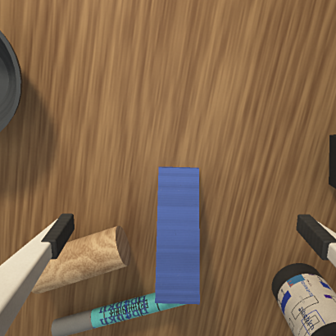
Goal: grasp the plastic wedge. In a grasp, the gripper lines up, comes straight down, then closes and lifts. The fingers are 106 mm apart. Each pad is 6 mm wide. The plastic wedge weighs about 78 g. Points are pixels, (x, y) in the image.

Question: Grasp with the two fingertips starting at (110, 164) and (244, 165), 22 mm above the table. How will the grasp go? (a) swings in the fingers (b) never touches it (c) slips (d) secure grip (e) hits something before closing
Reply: b
